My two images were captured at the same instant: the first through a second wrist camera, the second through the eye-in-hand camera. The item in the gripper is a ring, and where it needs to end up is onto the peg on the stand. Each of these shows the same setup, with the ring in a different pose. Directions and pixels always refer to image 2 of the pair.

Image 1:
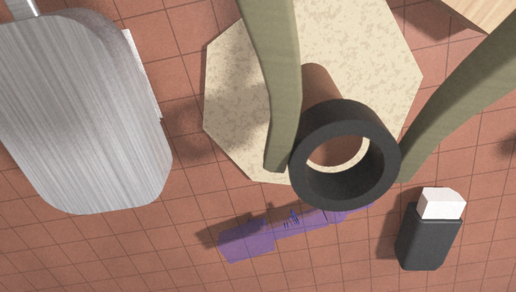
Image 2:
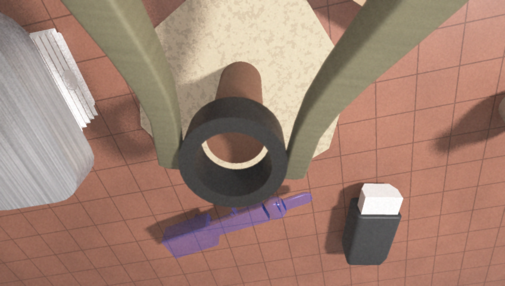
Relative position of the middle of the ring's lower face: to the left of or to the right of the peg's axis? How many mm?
0.0 mm
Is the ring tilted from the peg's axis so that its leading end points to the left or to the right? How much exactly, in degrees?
0.1° right
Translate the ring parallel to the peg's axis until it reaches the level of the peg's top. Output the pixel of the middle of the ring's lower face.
(235,137)
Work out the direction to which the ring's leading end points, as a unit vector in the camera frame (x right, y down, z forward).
[-0.01, -0.52, 0.85]

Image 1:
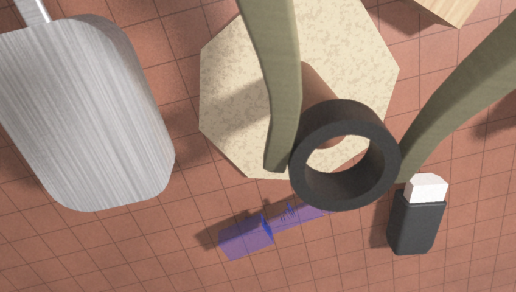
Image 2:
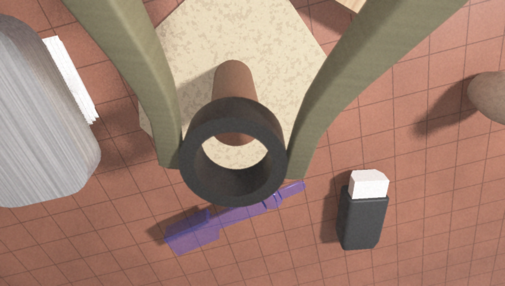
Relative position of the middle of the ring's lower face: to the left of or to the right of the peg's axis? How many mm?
0.4 mm left
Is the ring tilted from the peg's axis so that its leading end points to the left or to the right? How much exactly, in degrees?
4.3° right
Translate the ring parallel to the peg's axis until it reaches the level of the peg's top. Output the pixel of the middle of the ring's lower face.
(234,122)
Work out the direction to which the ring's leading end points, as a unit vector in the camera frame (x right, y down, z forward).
[-0.01, -0.52, 0.85]

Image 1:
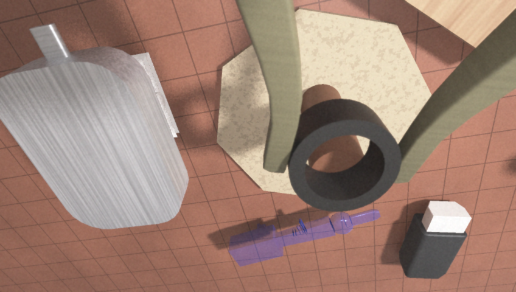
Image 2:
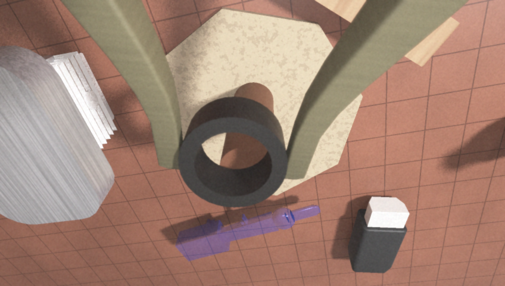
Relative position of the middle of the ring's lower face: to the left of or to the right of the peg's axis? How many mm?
4.4 mm left
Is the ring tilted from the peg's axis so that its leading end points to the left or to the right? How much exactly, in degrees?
2.0° left
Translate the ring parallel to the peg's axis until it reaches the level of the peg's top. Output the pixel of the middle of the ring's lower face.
(235,139)
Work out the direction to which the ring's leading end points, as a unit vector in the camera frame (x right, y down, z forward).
[-0.01, -0.52, 0.85]
